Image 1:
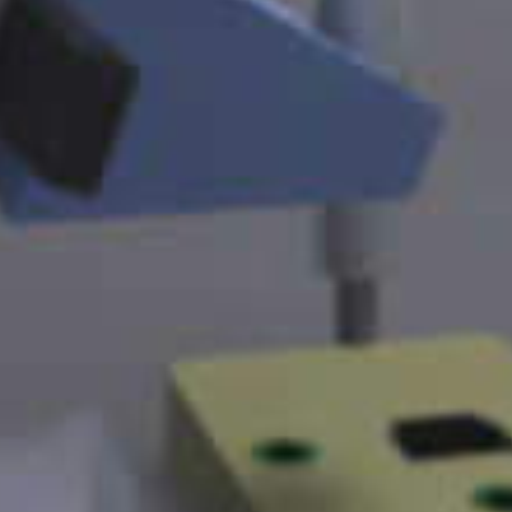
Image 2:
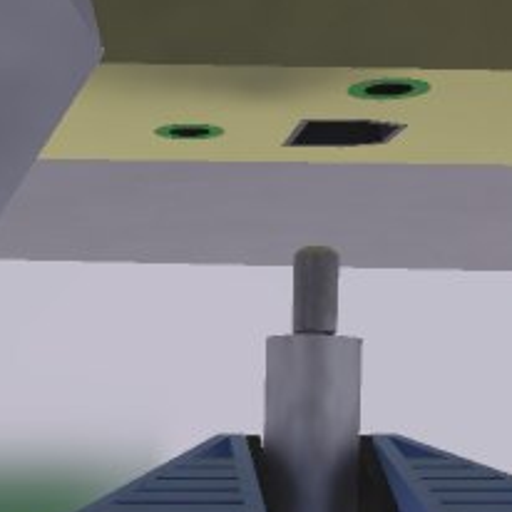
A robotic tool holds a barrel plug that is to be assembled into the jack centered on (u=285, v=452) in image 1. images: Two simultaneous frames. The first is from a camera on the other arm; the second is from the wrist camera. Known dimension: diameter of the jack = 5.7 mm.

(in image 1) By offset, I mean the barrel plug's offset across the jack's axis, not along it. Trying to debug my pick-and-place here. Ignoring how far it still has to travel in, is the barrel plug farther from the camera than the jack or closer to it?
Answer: Closer
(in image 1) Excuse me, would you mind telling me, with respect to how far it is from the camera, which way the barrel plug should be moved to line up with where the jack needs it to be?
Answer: Farther from the camera
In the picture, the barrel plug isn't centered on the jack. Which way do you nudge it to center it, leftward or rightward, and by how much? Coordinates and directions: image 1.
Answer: Leftward, 8.6 mm
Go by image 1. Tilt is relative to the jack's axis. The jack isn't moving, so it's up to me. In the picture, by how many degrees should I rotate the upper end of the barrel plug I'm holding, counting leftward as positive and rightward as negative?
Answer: -2°
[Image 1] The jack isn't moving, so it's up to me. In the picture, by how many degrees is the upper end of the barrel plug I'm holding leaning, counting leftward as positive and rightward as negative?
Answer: 2°
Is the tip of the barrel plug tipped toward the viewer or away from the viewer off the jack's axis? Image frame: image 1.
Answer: Away
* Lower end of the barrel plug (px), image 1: (355, 343)
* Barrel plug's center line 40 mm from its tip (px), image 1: (360, 32)
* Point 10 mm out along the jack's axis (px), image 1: (287, 383)
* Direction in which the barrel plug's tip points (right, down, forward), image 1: [0.04, 0.83, 0.55]
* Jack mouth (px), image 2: (388, 89)
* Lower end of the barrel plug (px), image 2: (316, 248)
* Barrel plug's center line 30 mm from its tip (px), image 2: (309, 493)
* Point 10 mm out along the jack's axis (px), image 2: (387, 176)
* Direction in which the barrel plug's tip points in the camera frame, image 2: [0.03, -1.00, 0.00]
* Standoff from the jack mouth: 17.6 mm
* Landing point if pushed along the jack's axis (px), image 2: (317, 102)
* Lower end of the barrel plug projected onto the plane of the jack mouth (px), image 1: (348, 468)
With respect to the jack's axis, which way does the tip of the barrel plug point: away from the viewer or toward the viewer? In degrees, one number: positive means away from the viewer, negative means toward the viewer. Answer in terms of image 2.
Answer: 3
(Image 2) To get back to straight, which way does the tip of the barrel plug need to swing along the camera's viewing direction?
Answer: Toward the camera
